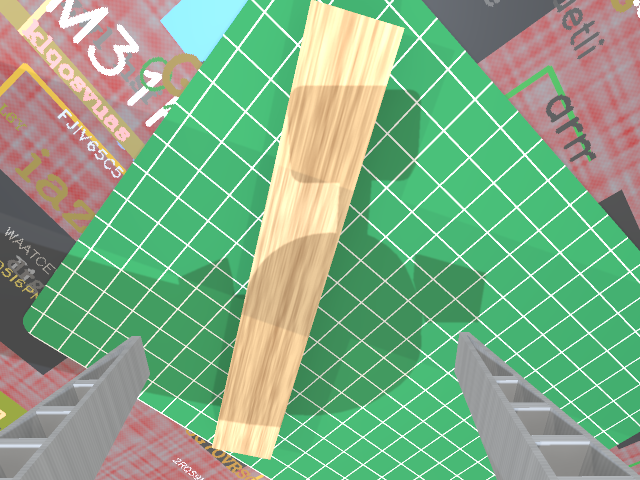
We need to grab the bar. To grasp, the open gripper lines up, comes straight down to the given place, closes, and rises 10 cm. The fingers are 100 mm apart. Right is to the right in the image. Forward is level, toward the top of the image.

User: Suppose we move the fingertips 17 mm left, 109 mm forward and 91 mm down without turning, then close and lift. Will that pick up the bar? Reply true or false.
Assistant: false

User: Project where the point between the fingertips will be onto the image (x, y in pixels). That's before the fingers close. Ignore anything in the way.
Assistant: [268, 8]

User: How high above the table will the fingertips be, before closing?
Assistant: 9 mm

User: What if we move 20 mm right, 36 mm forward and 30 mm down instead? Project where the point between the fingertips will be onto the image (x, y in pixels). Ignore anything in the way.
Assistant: [360, 215]

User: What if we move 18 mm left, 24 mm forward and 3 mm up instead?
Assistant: [234, 294]

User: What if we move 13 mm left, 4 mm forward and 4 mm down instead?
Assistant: [260, 335]

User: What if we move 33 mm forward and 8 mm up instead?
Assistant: [295, 273]
